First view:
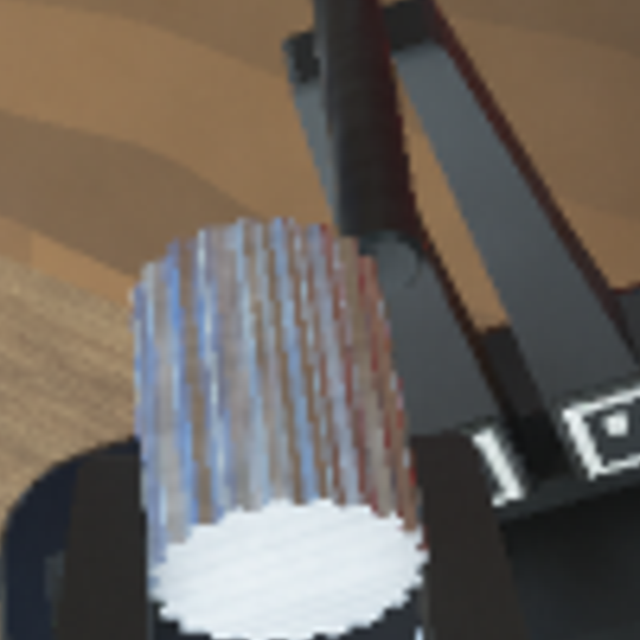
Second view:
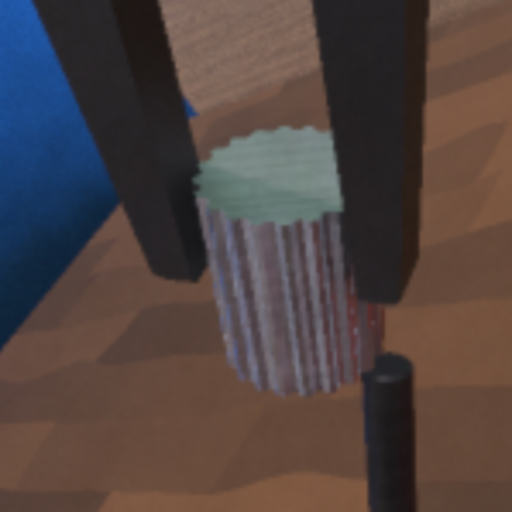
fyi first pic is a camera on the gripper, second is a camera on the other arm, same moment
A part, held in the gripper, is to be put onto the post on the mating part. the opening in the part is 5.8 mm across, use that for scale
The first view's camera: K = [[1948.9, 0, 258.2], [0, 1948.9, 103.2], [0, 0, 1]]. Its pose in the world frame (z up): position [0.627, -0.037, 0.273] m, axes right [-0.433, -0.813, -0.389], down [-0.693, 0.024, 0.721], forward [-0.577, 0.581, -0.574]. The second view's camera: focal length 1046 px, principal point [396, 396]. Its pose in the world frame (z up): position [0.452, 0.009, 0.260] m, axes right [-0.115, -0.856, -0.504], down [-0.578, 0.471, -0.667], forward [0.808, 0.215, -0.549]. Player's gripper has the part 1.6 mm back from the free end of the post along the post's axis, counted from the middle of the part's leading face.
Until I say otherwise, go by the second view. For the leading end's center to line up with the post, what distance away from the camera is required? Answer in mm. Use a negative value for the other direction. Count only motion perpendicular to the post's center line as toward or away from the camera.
-3
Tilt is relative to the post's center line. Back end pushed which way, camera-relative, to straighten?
Away from the camera.
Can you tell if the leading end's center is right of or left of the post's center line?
Left
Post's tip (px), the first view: [385, 266]
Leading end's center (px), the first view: [256, 297]
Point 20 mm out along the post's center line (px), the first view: [418, 495]
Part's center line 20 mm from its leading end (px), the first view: [288, 567]
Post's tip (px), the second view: [387, 363]
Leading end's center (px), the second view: [306, 342]
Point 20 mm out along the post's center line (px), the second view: [380, 182]
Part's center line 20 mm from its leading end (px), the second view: [285, 178]
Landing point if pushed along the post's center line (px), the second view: [307, 355]
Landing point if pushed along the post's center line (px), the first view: [255, 280]
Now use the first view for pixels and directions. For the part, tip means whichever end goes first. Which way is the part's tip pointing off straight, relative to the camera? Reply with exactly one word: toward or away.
toward
